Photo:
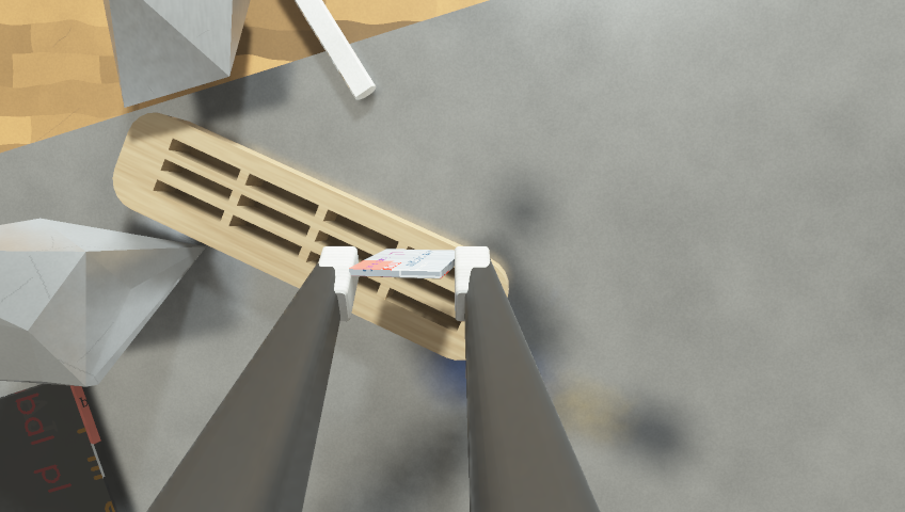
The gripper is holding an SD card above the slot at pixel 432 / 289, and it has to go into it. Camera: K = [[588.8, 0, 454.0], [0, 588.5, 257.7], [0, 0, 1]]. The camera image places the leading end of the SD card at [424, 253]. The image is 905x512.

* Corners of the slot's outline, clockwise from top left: [398, 266], [471, 300], [465, 312], [393, 278]
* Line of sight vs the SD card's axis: 16.8°
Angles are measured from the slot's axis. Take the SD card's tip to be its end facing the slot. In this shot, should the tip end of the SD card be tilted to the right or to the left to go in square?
It should be tilted to the left.
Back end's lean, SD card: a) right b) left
b
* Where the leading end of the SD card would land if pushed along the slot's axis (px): [431, 250]
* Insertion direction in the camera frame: [0.11, -0.08, 0.99]
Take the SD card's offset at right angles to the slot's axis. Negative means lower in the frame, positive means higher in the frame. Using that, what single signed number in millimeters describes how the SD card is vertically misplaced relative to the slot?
+13.0 mm
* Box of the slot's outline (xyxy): [393, 266, 471, 312]
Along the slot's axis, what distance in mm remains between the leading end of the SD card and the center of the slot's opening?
Hard to tell when looking along the axis: about 4 to 24 mm. A side view would help.
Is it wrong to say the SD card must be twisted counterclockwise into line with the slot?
Yes
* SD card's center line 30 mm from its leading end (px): [396, 272]
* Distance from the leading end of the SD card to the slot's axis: 13.0 mm
